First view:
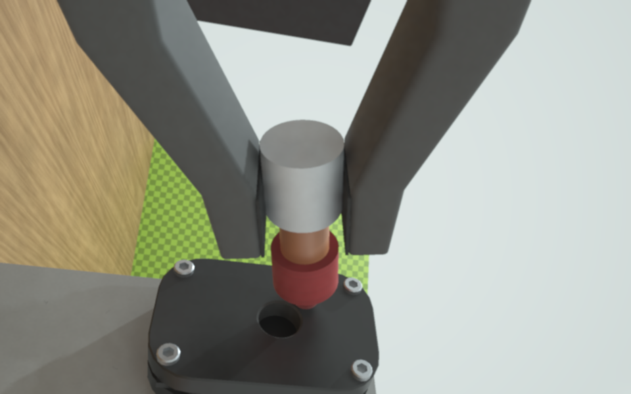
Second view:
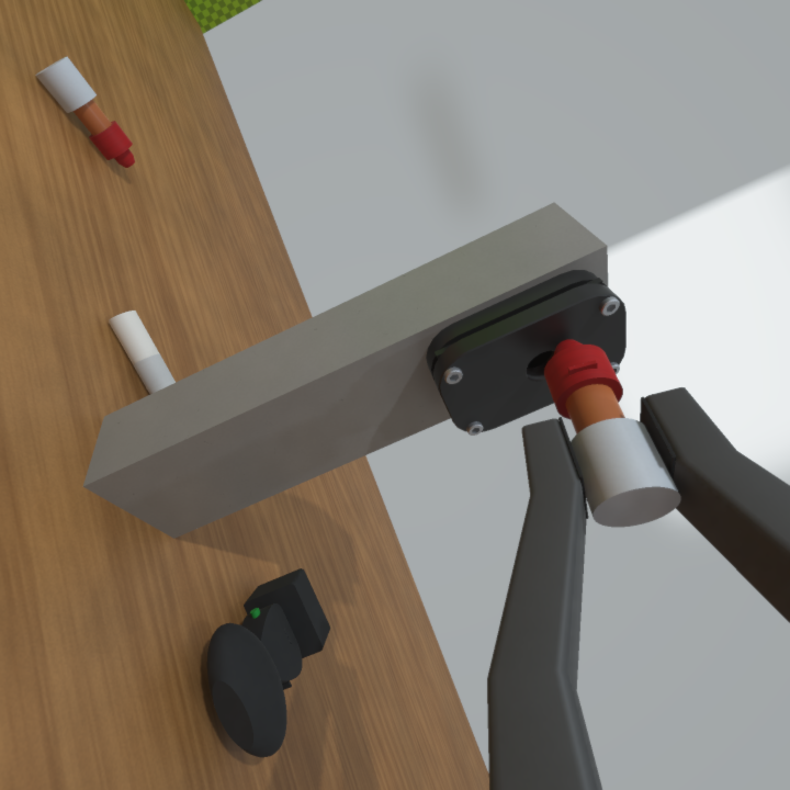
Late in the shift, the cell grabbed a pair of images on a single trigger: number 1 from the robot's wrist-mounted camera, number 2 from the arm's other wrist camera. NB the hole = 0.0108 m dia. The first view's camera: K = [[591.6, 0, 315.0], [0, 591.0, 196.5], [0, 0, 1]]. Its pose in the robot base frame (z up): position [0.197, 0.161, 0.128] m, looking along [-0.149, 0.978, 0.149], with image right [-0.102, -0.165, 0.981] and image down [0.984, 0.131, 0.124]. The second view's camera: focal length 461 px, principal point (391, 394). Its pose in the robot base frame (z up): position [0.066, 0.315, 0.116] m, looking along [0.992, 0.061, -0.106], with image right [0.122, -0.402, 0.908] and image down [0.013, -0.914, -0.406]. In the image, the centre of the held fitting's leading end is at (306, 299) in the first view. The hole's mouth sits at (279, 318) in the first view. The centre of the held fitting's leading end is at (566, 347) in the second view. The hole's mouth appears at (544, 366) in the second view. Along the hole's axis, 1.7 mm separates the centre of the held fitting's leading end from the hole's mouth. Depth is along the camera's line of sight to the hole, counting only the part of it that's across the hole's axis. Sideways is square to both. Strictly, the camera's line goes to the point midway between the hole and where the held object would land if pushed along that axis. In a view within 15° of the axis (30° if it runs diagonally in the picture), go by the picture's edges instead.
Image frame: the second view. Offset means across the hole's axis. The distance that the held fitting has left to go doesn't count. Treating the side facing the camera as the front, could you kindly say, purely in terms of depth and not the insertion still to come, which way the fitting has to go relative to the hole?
Toward the back

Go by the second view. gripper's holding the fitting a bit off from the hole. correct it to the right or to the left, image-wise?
to the left
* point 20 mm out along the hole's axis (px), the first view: (293, 265)
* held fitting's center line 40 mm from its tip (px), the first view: (302, 179)
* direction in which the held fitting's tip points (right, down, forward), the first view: [0.01, 0.76, 0.65]
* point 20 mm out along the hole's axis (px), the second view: (579, 414)
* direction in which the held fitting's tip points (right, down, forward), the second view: [-0.04, -0.74, 0.67]
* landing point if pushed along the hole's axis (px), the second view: (563, 344)
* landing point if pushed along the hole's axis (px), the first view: (304, 303)

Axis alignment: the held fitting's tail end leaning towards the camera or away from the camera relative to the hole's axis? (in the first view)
towards

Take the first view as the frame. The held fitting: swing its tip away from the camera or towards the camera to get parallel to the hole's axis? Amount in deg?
towards, 2°
